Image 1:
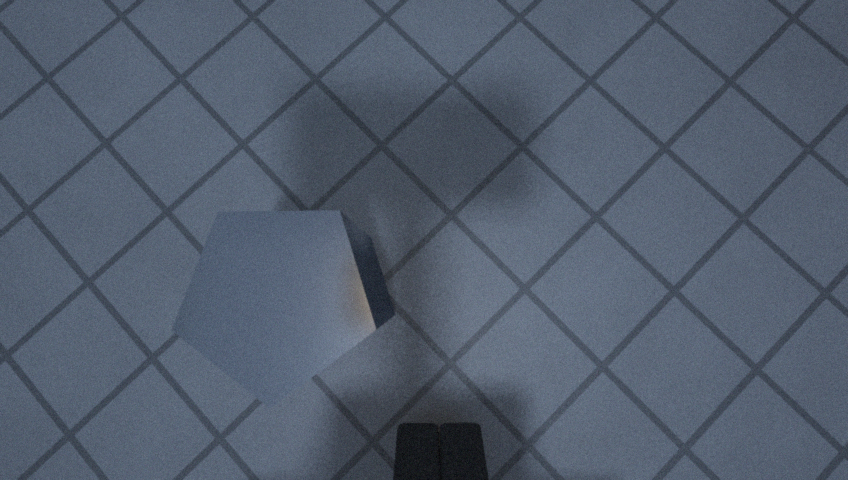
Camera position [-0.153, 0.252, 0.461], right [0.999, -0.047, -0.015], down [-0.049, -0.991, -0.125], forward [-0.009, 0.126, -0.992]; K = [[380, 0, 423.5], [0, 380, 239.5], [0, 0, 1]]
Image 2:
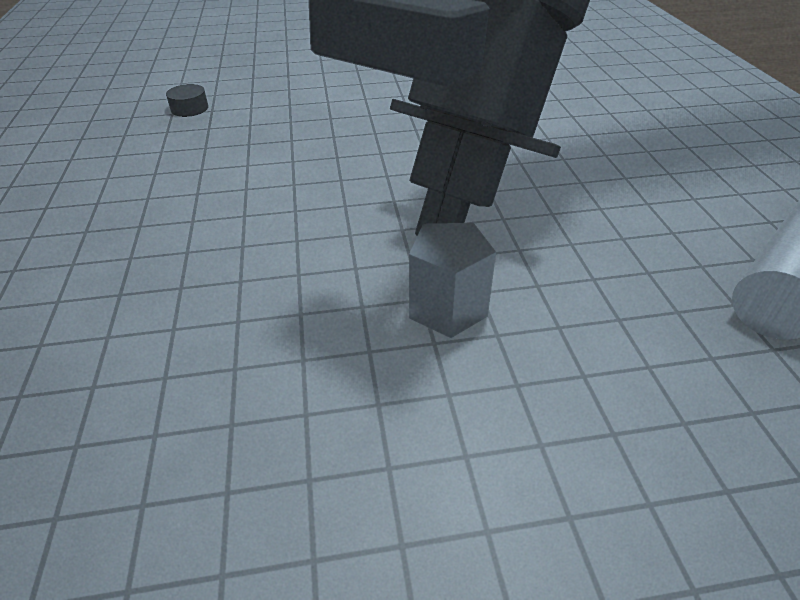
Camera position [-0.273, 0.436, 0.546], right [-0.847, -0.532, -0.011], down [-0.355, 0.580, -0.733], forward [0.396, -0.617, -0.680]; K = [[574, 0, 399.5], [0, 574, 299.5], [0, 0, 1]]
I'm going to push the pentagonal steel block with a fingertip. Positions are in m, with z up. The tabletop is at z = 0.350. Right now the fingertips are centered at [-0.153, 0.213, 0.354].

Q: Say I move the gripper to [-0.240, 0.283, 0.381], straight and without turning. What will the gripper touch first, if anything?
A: The pentagonal steel block

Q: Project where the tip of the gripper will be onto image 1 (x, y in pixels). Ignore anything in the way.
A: [33, 166]

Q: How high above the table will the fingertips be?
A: 0.031 m

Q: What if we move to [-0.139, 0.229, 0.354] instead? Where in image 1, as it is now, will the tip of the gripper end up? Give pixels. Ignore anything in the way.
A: [486, 371]
